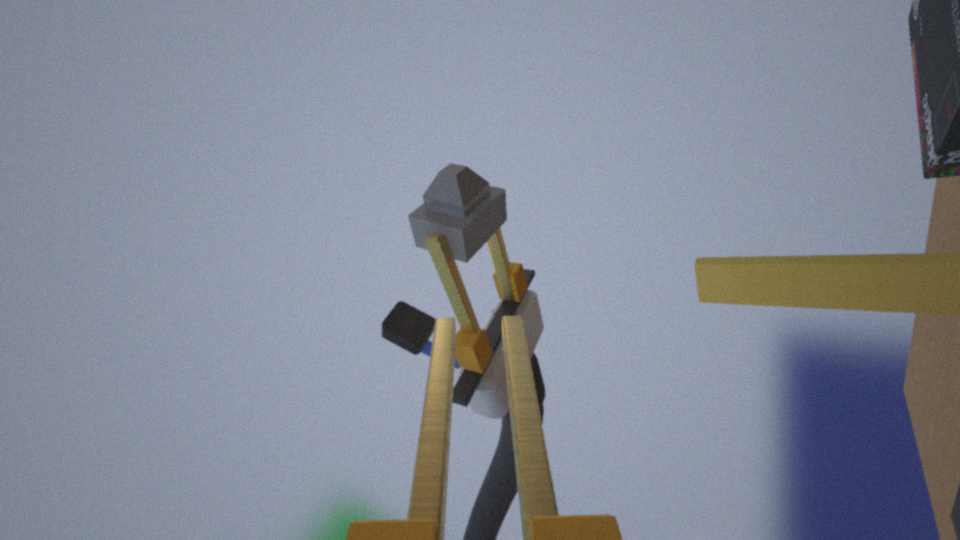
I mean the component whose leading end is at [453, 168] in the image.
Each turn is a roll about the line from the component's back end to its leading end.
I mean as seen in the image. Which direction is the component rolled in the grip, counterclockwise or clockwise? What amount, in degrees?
Clockwise, 6°
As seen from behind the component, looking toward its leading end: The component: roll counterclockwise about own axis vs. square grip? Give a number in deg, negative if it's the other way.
+6
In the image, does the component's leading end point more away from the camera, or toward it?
Toward
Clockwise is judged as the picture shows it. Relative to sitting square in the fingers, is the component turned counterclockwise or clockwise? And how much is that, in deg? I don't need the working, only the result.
Clockwise, 6°
